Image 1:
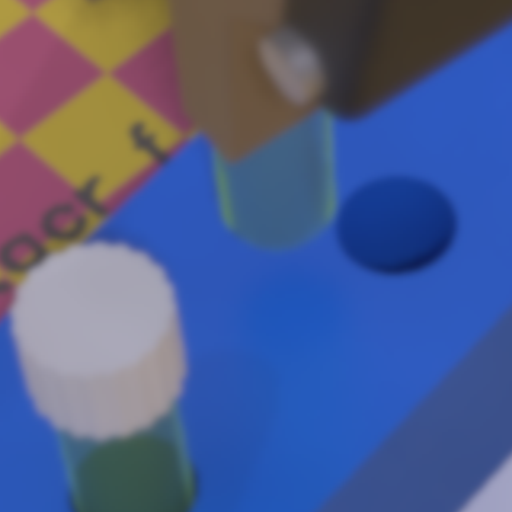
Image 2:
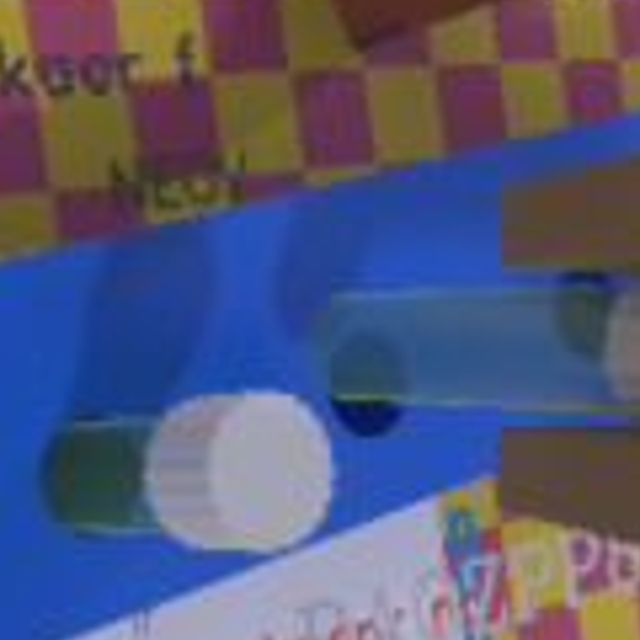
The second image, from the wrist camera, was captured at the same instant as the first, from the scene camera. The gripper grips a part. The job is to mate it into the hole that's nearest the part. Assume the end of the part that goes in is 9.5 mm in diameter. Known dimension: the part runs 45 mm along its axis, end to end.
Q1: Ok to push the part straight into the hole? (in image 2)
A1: No. Tilt the part's tail end 5° up in the image and 2° farther from the camera, pivoting on its tip. Shift the part 3.8 mm down in the image and 9.1 mm farther from the camera. Then guide it straight in.
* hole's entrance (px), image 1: x=396, y=224
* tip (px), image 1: x=278, y=206
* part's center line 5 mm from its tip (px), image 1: x=275, y=173
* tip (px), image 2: x=342, y=346
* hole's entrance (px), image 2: x=367, y=384
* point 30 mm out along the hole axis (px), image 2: x=607, y=362
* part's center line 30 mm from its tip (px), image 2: x=589, y=348
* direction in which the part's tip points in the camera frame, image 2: [-0.54, -0.02, 0.84]
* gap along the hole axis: 7.4 mm
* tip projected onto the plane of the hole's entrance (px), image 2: x=291, y=352
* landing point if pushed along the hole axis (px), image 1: x=285, y=258
